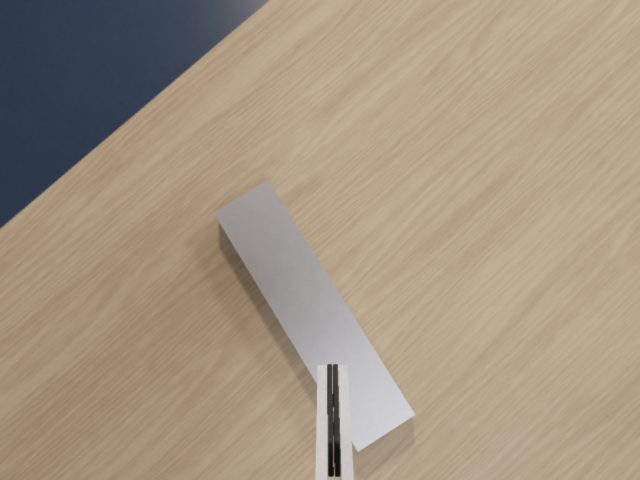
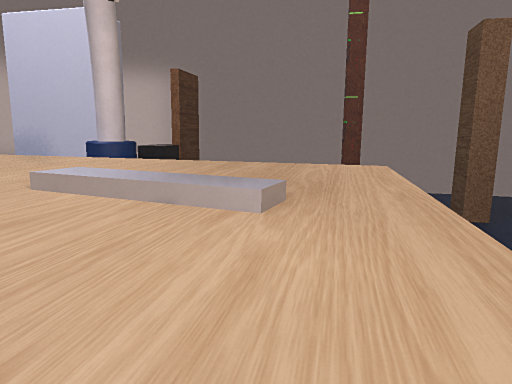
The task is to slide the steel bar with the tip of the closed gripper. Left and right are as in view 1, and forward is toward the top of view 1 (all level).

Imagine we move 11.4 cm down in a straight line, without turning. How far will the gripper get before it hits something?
About 10.8 cm
